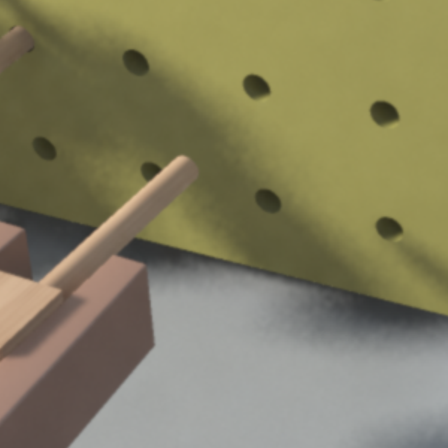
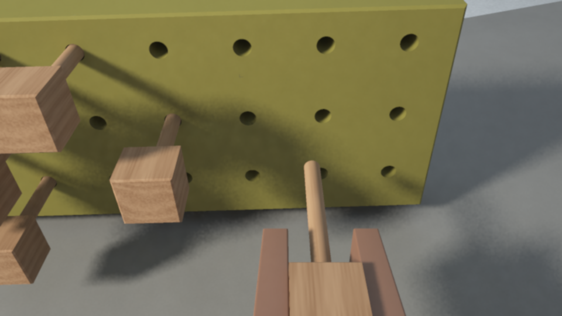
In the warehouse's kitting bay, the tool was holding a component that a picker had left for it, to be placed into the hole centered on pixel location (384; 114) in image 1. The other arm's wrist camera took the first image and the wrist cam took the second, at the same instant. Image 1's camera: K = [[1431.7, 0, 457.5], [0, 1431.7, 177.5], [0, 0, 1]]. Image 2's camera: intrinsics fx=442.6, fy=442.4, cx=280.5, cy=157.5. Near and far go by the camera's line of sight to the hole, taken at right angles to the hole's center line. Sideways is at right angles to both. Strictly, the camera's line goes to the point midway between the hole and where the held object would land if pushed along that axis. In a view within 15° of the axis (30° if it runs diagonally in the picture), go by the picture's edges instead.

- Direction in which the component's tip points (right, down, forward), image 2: [0.00, -0.57, 0.82]
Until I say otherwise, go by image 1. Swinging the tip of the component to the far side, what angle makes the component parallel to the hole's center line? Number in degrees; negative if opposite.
-2
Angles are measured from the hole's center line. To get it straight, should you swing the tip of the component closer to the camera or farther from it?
closer
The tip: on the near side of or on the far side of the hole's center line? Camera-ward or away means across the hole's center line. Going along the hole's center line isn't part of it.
Far side
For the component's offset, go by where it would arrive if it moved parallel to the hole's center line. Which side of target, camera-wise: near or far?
Far.
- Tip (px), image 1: [186, 168]
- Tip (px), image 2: [311, 167]
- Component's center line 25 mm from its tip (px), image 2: [317, 220]
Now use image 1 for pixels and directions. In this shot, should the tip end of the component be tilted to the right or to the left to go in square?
It should be tilted to the left.
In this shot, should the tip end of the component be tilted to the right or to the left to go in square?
It should be tilted to the left.
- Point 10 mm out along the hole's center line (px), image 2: [404, 130]
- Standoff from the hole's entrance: 18.7 mm
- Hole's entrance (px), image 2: [397, 113]
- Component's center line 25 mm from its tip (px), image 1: [106, 241]
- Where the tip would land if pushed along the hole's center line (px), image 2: [308, 134]
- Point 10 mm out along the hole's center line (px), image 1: [361, 143]
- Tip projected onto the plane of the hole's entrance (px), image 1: [236, 116]
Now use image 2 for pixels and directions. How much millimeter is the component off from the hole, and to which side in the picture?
31.8 mm to the left
